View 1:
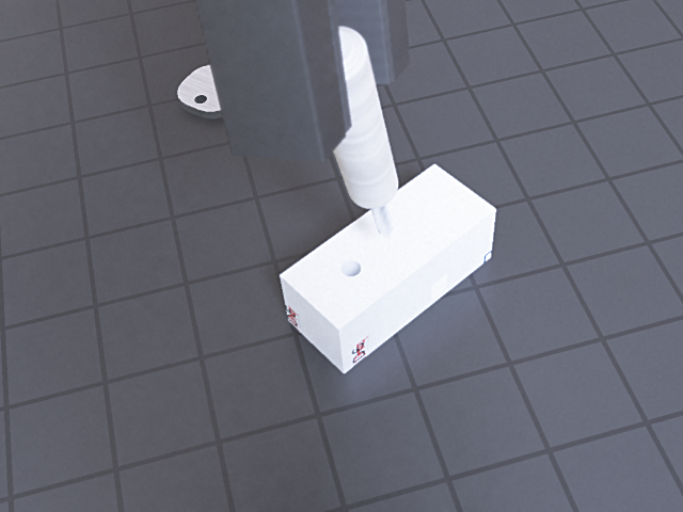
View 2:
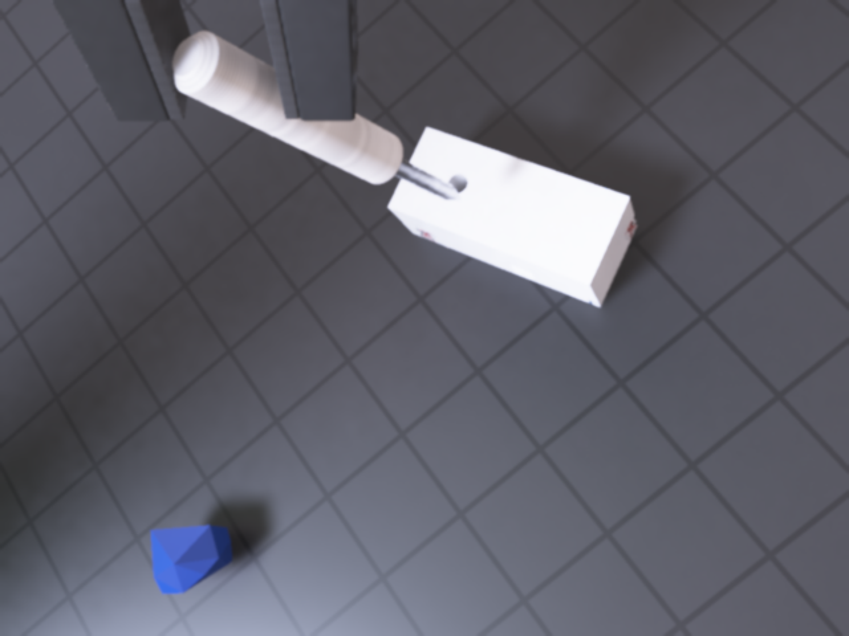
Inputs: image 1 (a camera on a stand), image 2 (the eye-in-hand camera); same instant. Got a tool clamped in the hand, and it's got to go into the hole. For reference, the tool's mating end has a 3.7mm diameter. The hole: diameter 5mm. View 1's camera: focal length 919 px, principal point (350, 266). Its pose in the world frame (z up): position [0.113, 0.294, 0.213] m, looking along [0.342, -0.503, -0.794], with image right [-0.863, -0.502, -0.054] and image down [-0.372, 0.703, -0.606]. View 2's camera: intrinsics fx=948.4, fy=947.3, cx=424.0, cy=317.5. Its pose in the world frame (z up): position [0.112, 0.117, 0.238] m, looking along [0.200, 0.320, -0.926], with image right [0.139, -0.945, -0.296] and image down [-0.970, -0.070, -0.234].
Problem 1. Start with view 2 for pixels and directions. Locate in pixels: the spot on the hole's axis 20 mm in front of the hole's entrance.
(433, 149)

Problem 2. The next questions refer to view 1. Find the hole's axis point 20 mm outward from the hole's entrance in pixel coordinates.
(346, 214)

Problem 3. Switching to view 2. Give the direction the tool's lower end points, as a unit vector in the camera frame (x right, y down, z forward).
[0.58, 0.18, 0.80]

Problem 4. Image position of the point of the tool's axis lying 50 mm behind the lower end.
(307, 120)

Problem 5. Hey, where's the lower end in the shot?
(460, 199)

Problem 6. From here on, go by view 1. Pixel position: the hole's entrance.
(351, 268)

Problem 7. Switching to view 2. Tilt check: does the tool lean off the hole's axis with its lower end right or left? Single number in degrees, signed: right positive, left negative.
18.0

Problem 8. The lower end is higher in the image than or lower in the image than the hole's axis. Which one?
Lower

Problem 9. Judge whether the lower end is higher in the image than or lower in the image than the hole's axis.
Lower

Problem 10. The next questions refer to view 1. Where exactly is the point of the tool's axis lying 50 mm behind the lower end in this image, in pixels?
(357, 134)

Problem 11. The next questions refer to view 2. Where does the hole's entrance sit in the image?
(457, 183)

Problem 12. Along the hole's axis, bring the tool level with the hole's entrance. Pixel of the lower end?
(473, 216)

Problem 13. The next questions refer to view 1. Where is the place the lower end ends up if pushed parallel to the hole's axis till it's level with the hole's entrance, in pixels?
(389, 266)

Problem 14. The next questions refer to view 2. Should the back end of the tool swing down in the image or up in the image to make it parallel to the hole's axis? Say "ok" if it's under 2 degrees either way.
ok

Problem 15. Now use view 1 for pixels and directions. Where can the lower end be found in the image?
(388, 237)

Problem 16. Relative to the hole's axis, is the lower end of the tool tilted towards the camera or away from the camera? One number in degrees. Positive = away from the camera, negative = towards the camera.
16.9

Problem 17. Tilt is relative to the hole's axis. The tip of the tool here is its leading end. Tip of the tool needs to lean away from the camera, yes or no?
No
